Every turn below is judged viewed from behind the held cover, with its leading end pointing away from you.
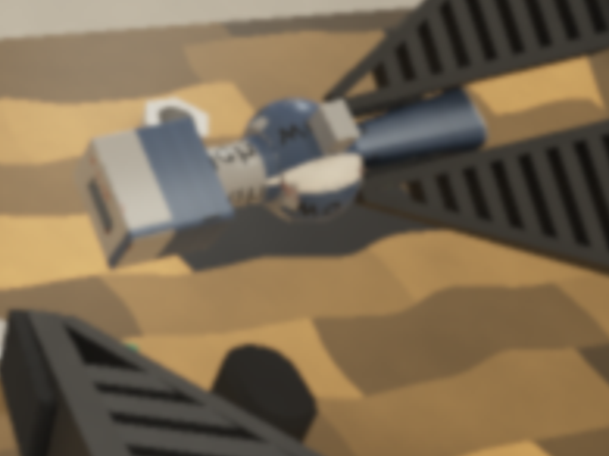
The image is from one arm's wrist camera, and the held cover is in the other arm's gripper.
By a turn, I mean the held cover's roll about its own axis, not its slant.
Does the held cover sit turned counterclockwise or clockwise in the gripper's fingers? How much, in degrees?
17° clockwise
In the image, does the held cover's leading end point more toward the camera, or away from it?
toward
